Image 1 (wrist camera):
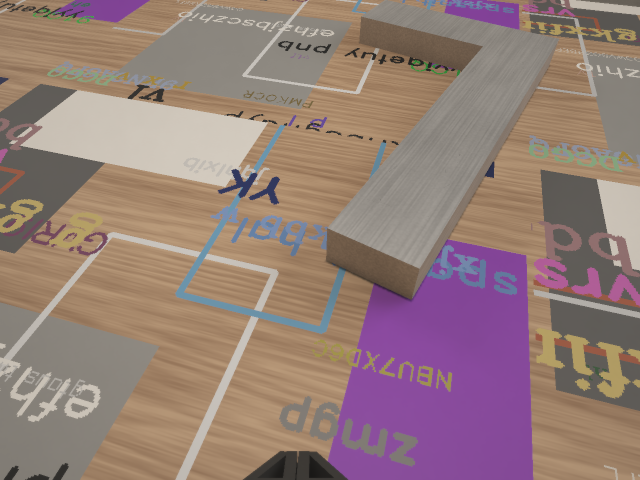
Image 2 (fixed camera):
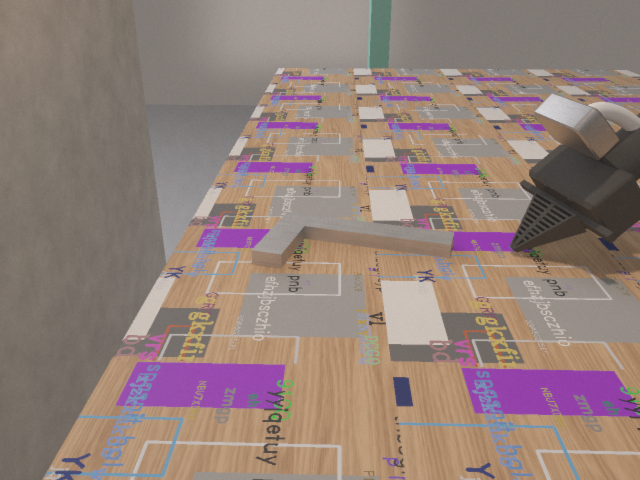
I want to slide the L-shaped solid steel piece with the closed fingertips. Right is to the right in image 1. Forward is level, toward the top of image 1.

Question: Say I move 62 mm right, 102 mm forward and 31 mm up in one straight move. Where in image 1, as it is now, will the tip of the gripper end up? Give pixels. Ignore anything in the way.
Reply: (514, 70)

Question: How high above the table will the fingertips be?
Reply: 36 mm

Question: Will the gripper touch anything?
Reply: No
